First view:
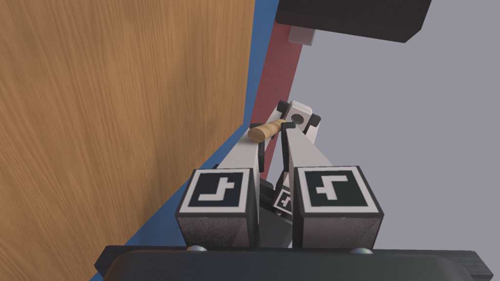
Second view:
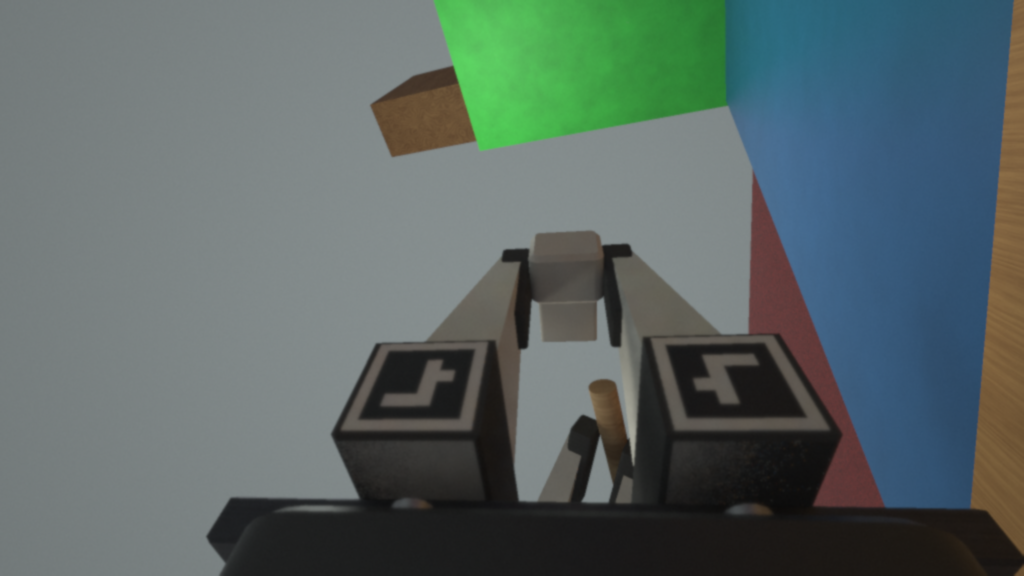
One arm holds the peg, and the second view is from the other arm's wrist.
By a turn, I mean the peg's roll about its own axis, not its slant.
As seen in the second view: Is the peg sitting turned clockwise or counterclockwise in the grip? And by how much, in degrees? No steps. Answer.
19.9° counterclockwise
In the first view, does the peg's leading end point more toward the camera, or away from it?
away
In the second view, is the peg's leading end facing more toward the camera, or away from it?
toward
